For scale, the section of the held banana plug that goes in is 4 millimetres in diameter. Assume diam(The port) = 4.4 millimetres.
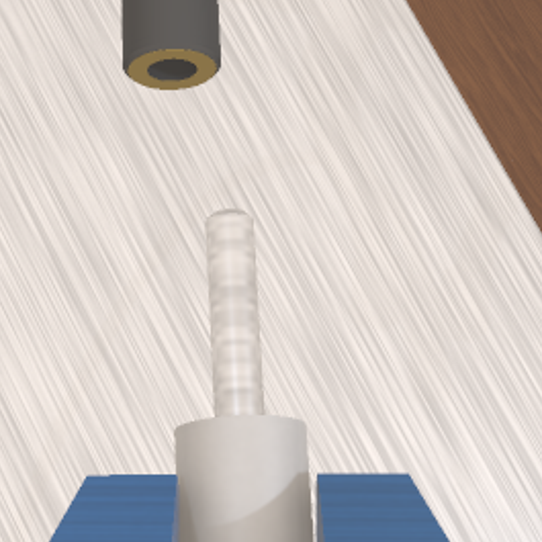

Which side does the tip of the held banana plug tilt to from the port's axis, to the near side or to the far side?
Near side

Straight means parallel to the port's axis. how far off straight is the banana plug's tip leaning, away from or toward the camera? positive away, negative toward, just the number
-2°

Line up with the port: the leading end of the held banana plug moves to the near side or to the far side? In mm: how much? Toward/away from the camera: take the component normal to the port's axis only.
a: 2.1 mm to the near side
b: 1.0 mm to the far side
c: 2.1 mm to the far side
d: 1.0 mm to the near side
c

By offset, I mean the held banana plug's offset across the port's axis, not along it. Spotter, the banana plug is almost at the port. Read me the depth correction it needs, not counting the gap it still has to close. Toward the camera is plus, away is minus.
-2.1 mm
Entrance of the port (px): (172, 69)
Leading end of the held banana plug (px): (229, 214)
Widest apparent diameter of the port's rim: 50 px
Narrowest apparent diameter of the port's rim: 23 px
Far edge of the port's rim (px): (173, 81)
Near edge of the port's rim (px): (171, 58)
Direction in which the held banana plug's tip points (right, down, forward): [-0.04, -0.95, 0.32]
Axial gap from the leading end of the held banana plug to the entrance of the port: 14.7 mm
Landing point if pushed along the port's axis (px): (221, 56)
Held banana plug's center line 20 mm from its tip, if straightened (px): (241, 452)
